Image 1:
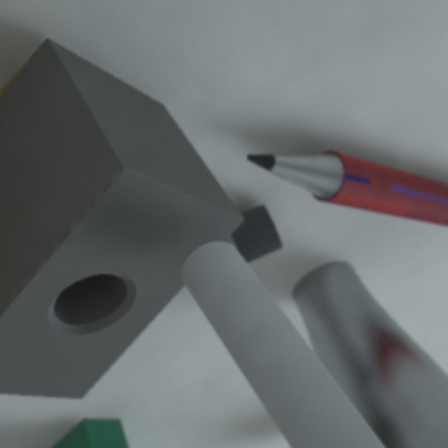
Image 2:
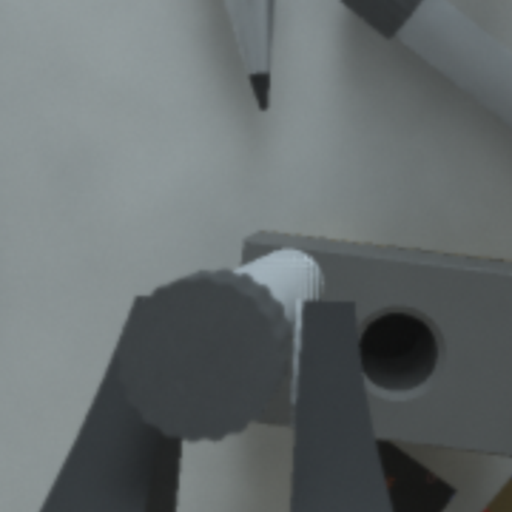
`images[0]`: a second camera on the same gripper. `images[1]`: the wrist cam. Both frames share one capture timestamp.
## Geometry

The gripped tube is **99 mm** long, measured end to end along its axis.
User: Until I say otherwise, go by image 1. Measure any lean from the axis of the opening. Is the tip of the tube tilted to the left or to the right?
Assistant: The tip is tilted to the left.
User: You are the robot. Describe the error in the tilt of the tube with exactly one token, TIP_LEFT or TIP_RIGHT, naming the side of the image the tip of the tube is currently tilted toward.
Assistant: TIP_LEFT
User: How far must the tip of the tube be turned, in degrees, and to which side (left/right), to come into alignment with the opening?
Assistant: 2 degrees, right
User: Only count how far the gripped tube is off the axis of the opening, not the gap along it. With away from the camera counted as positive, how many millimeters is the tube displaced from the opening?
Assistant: -3 mm
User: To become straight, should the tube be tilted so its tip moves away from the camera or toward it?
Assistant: It should be tilted so its tip moves toward the camera.
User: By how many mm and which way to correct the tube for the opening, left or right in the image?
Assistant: 23 mm left
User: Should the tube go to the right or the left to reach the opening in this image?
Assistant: The left
